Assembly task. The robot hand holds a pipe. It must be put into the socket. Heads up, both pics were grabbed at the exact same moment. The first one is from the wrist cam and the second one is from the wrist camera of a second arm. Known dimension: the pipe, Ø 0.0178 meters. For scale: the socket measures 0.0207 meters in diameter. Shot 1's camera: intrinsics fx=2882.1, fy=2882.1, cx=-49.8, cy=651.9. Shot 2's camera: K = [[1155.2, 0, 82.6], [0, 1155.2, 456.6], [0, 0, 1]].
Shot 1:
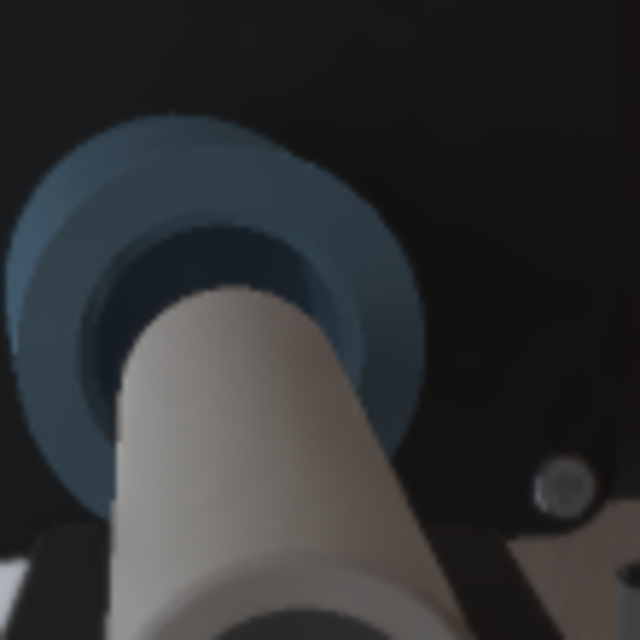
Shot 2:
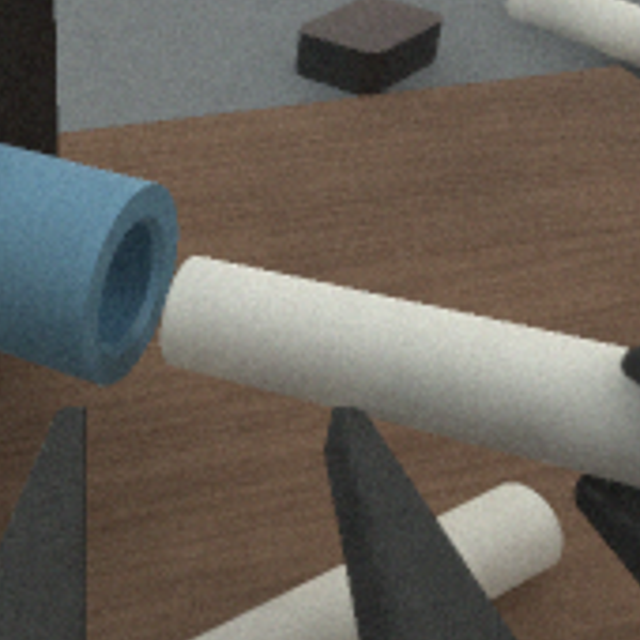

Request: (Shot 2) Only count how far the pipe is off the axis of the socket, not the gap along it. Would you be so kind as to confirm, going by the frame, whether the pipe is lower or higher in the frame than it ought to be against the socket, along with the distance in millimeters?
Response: Lower, 1.3 mm

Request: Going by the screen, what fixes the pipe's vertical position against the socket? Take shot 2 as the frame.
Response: Bring it higher

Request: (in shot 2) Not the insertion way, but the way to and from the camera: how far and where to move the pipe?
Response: 2.0 mm farther from the camera

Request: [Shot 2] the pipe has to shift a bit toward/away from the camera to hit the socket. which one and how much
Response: away, 2.0 mm

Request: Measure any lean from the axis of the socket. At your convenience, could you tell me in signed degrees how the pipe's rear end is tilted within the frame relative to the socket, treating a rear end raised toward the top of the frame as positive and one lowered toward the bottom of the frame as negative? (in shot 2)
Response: +3°

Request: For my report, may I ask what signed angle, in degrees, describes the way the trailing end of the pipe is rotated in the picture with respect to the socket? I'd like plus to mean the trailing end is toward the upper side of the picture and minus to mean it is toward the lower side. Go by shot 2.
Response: +3°

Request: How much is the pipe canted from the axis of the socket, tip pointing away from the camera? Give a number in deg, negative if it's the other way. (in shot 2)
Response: 2

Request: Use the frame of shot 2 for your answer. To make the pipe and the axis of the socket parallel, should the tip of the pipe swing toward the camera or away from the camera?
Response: Toward

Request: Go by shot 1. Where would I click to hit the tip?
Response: x=232, y=400

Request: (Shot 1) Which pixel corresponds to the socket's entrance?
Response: x=220, y=352

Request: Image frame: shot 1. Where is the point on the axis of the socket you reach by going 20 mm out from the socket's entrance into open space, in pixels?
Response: x=244, y=386

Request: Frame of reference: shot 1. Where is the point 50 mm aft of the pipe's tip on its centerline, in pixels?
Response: x=256, y=520

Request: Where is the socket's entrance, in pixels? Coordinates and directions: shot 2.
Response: x=132, y=287

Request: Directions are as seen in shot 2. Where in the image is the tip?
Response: x=185, y=311

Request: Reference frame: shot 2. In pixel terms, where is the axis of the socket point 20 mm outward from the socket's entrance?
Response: x=245, y=320

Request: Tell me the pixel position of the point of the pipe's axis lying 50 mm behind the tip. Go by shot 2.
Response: x=506, y=387

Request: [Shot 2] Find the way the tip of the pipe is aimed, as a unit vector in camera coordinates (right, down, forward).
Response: [-0.87, -0.27, 0.42]

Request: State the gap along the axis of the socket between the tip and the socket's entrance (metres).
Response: 0.0107 m

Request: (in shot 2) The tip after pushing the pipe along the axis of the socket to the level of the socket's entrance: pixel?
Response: x=125, y=293

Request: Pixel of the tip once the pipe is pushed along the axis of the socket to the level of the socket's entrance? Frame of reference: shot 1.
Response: x=220, y=381
